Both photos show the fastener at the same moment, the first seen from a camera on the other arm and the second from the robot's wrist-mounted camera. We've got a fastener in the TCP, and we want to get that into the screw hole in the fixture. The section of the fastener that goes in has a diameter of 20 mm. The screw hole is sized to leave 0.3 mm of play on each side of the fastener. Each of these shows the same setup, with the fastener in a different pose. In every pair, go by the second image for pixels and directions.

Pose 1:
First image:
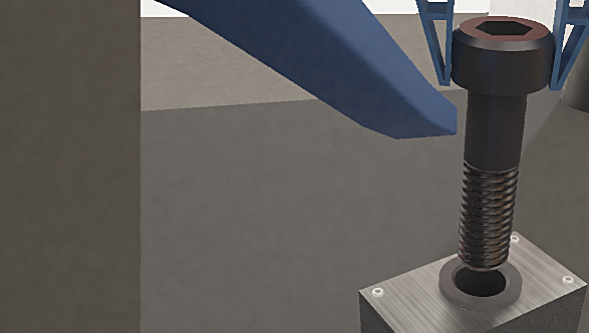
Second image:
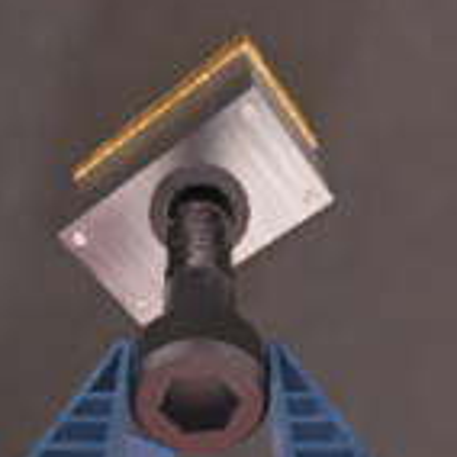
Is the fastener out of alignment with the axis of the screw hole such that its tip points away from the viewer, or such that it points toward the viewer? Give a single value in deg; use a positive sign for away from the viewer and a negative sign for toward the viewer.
0
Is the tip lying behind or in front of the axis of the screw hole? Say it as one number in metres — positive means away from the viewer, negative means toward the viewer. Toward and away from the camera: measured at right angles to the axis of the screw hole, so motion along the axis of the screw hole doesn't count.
0.0000
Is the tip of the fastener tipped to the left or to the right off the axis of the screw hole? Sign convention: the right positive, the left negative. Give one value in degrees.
0
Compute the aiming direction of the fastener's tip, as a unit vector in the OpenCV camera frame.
[0.00, -0.56, 0.83]

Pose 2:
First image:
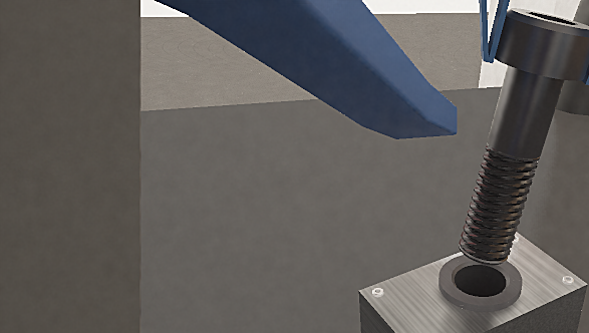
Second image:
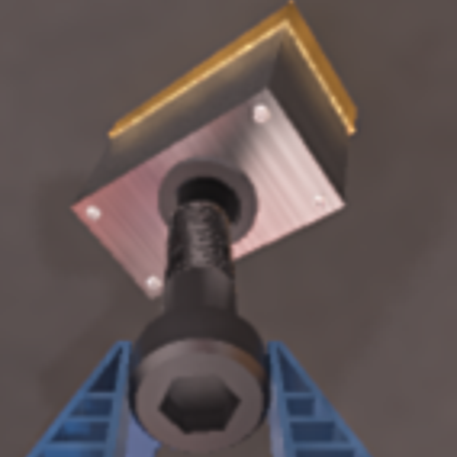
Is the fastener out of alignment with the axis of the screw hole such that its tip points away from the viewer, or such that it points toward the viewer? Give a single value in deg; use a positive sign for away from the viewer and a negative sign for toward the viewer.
11
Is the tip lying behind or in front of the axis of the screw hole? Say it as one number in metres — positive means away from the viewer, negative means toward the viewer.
0.0003
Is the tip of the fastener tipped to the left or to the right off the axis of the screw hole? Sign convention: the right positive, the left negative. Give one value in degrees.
-8
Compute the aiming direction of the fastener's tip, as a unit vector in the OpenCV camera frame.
[0.00, -0.56, 0.83]

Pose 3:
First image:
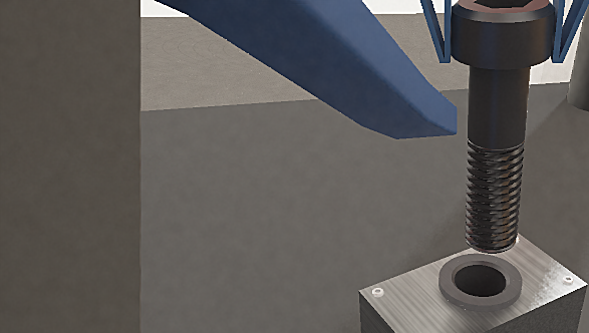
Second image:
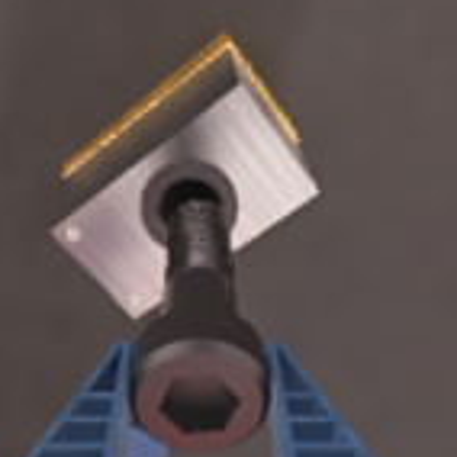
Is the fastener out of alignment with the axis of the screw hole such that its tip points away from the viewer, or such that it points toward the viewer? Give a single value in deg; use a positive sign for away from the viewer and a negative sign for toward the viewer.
0
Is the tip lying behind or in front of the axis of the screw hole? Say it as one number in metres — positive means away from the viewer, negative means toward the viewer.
-0.0012
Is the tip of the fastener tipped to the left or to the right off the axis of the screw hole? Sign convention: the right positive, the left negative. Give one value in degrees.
2
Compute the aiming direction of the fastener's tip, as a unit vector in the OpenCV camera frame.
[0.00, -0.56, 0.83]
